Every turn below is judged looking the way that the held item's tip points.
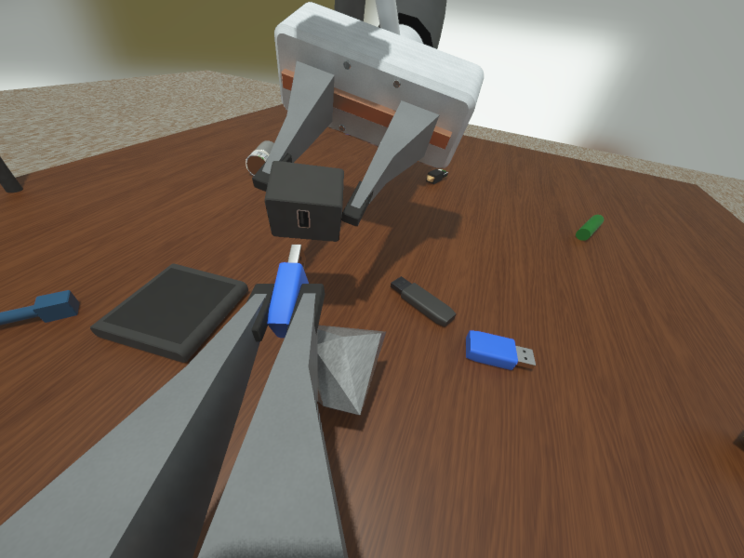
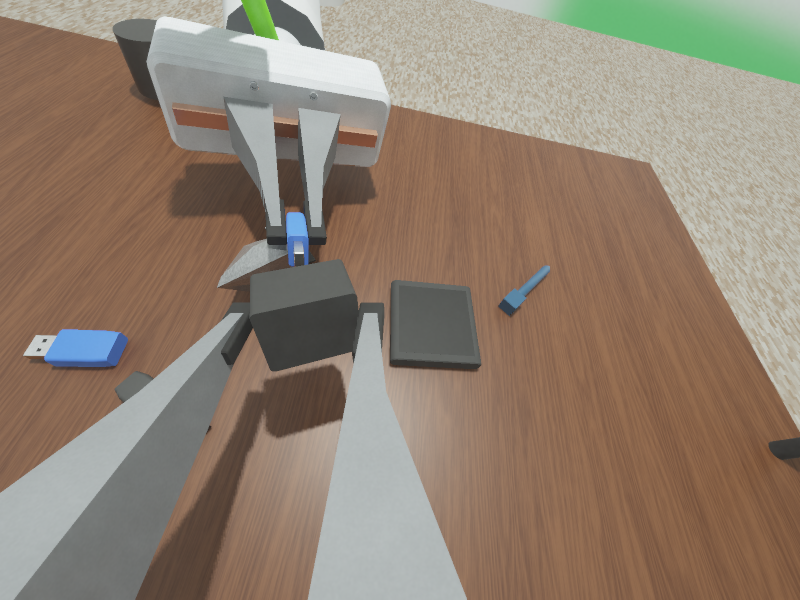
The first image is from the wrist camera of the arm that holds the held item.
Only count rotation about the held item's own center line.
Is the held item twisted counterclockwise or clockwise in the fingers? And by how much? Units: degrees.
Clockwise, 1 deg
